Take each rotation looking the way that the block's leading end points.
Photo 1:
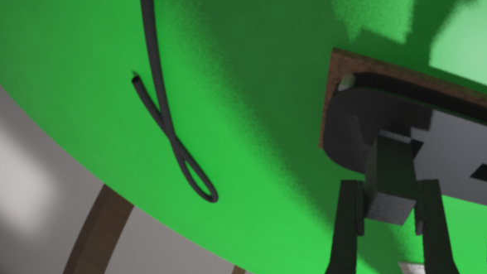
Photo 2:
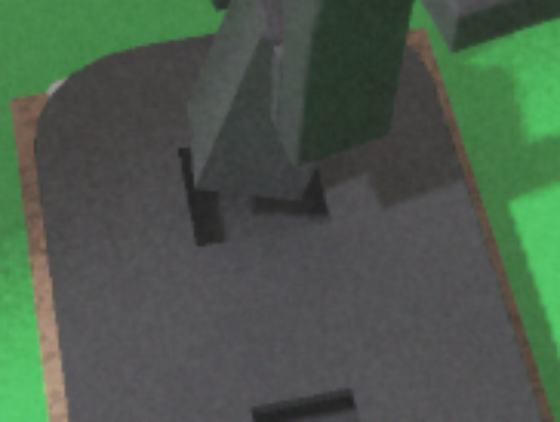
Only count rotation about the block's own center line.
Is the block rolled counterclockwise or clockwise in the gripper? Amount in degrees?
19 degrees clockwise
